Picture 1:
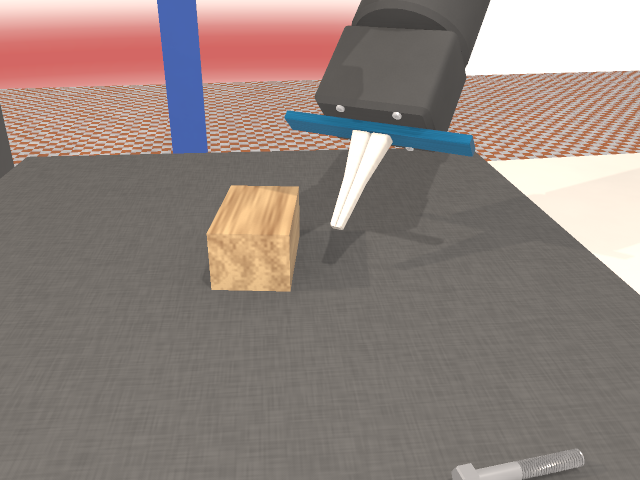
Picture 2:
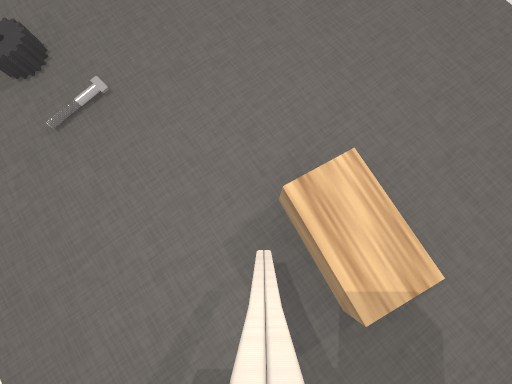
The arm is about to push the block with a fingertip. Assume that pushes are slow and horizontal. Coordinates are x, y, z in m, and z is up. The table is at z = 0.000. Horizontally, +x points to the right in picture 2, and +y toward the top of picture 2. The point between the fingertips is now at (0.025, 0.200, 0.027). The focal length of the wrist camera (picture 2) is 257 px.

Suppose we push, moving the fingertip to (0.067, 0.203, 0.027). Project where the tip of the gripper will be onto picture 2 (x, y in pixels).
(352, 245)

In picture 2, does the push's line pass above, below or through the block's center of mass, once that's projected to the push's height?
Below it

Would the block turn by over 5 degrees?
Yes.
